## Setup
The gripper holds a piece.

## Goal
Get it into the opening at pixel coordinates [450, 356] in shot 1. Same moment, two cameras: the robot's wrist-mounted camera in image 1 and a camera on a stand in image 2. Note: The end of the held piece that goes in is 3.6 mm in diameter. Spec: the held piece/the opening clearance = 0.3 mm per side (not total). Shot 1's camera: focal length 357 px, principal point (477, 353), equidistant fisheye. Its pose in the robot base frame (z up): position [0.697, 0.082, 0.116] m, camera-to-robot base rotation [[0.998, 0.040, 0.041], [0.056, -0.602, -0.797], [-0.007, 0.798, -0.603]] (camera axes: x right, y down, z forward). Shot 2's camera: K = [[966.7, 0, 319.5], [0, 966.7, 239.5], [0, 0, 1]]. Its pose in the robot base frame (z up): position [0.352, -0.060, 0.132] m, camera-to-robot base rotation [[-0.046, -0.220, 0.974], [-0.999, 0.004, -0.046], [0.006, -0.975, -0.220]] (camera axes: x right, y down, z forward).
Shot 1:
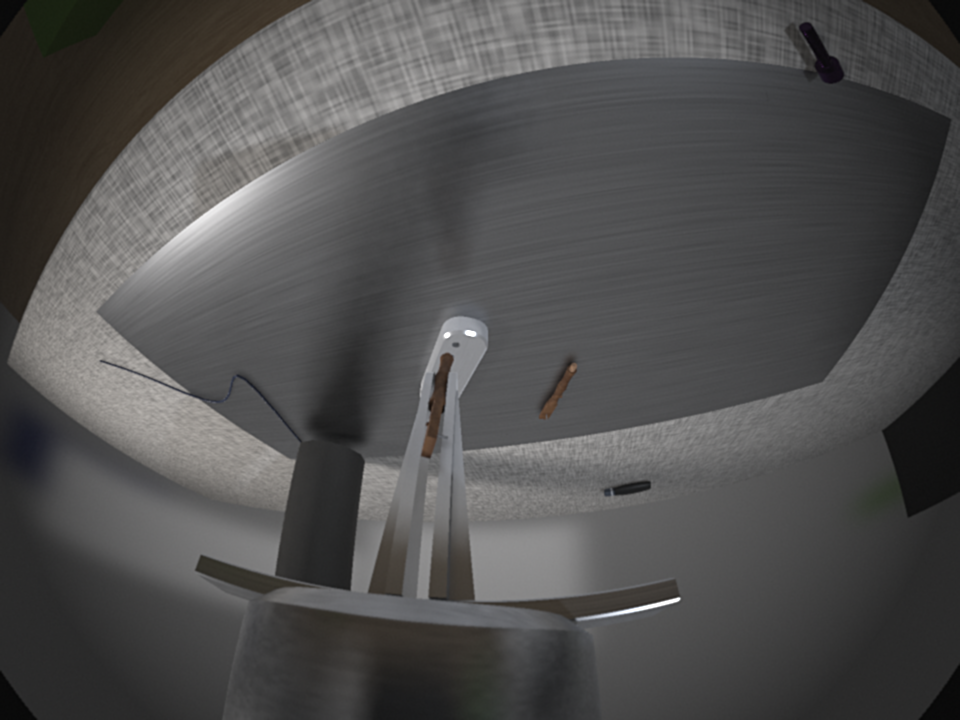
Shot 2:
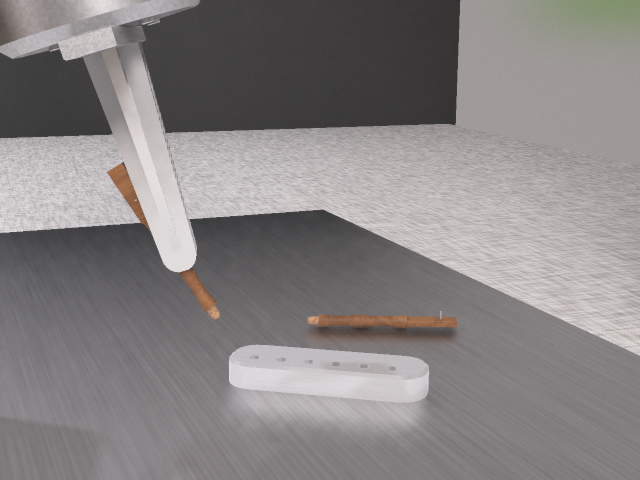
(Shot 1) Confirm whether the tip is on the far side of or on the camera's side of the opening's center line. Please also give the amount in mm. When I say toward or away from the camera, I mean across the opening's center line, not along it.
camera's side, 23.4 mm
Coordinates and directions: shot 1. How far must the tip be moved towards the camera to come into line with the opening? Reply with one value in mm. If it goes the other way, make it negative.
-23.4
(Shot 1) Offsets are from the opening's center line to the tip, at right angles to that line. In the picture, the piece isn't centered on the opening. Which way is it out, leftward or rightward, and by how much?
Leftward, 1.4 mm
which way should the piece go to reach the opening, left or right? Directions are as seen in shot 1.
right
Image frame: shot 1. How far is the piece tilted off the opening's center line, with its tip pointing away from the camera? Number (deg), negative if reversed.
32
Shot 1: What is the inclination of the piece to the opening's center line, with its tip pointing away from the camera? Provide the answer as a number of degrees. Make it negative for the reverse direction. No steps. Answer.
32
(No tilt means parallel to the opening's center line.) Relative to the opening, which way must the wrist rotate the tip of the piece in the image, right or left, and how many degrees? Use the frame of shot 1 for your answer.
Left, 3 degrees
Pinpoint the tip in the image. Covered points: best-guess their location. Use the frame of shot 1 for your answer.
(447, 355)
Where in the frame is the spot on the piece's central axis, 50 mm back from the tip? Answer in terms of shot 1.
(434, 417)
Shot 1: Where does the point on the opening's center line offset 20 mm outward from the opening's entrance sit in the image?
(448, 391)
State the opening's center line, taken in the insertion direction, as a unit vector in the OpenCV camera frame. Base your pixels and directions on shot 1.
[0.01, -0.80, 0.60]
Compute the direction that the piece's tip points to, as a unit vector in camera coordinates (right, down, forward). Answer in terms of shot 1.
[0.00, -0.36, 0.93]
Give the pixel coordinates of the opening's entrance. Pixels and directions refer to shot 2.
(281, 359)
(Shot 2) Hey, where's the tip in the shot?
(217, 317)
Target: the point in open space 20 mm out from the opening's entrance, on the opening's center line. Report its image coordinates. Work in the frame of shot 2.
(281, 307)
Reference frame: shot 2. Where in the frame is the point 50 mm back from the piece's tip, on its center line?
(140, 203)
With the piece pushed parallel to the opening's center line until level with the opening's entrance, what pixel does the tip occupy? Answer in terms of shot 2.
(217, 360)
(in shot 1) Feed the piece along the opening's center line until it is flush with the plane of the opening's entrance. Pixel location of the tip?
(449, 326)
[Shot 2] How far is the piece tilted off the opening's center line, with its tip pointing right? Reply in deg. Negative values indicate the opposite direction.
32
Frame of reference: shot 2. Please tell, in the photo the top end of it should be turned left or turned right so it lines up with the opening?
right
